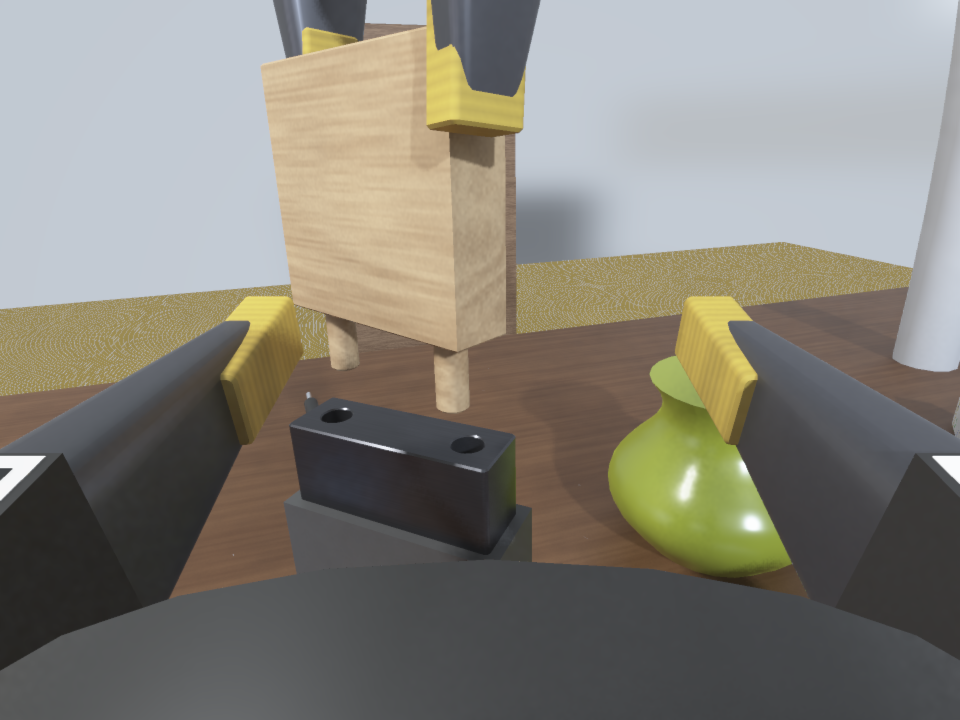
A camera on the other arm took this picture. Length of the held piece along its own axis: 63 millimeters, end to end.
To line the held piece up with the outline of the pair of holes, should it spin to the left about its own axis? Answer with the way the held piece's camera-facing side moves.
no
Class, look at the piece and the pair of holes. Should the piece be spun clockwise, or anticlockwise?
anticlockwise
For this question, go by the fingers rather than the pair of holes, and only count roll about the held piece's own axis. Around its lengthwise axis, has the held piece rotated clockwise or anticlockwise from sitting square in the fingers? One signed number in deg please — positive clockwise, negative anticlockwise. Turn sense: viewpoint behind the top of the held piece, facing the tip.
-15
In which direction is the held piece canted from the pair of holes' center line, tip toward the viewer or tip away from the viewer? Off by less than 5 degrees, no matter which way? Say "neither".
neither
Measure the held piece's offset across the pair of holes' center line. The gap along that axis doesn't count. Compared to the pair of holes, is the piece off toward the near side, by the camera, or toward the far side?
Toward the near side, 3 mm.
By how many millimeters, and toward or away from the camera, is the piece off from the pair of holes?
3 mm toward the camera.
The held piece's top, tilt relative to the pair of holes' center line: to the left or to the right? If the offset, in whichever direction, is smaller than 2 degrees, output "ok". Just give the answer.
ok
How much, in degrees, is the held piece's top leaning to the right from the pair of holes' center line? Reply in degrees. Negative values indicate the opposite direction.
1
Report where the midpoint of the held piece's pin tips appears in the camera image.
(394, 385)
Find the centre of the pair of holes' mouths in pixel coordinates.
(398, 428)
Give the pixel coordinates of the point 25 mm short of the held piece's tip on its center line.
(385, 267)
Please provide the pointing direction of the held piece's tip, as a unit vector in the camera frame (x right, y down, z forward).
[0.02, 0.94, 0.34]
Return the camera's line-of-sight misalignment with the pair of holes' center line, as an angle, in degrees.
62
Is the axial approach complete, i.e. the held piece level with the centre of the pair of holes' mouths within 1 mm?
no
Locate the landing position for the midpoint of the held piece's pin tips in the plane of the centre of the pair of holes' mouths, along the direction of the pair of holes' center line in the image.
(399, 435)
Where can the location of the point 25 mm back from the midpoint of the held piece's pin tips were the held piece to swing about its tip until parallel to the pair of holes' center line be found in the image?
(383, 268)
